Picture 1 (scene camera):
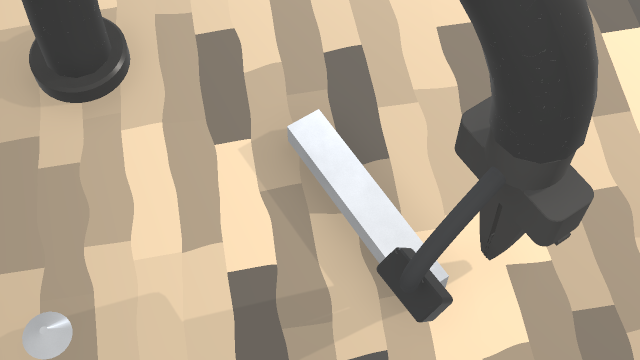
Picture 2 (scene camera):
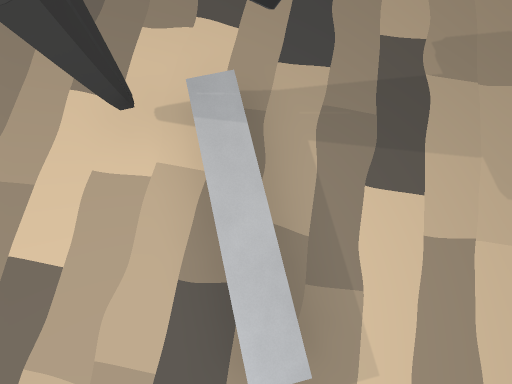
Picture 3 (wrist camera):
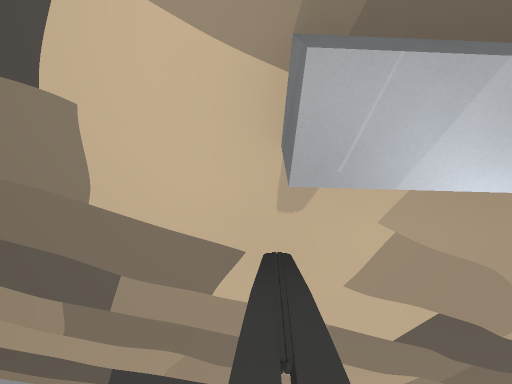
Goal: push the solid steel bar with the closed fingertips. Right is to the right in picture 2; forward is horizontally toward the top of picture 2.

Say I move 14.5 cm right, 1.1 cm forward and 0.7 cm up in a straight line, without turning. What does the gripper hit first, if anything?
The solid steel bar
